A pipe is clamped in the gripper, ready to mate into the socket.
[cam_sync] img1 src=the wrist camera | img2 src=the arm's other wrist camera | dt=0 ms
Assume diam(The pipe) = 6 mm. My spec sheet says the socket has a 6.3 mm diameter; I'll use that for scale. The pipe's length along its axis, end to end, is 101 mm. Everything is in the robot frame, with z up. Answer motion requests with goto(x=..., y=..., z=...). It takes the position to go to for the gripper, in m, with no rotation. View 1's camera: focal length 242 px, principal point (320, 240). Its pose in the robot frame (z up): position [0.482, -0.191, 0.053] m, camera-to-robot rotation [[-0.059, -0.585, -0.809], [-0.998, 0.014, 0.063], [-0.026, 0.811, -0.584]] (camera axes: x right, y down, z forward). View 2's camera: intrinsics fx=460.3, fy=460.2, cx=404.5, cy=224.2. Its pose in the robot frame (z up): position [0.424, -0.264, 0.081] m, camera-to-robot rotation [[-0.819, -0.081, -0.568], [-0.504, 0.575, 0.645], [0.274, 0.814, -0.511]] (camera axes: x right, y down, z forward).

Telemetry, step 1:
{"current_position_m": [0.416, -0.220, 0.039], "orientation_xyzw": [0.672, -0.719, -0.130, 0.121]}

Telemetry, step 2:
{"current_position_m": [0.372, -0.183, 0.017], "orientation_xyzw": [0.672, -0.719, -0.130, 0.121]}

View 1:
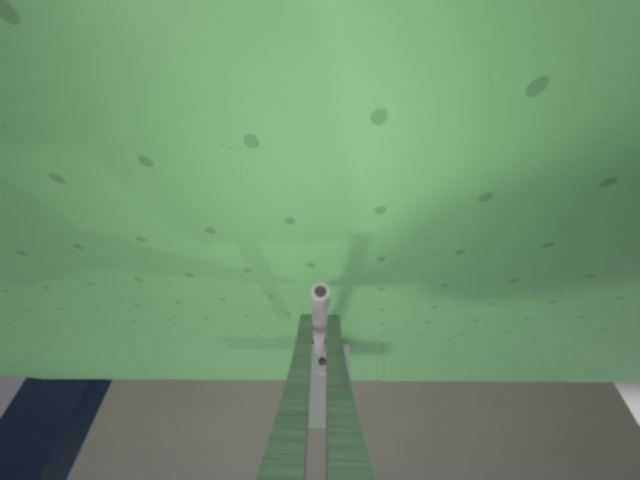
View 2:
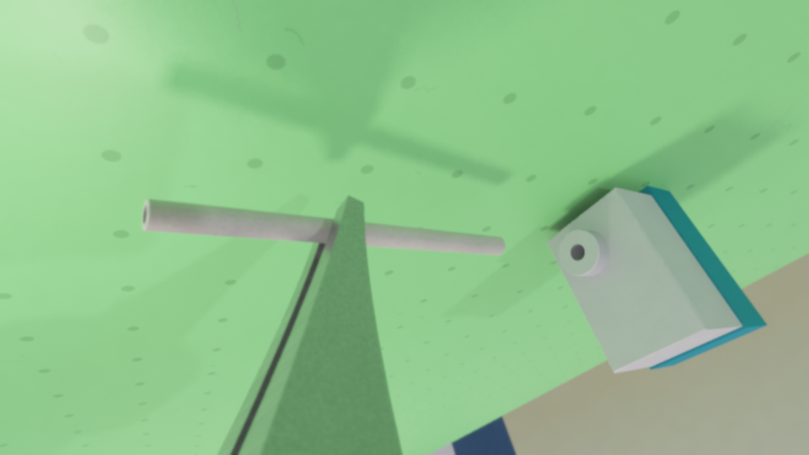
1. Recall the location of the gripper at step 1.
[0.416, -0.220, 0.039]

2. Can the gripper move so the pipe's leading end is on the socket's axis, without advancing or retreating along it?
goto(x=0.372, y=-0.183, z=0.017)

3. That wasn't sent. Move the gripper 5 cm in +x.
goto(x=0.422, y=-0.183, z=0.017)
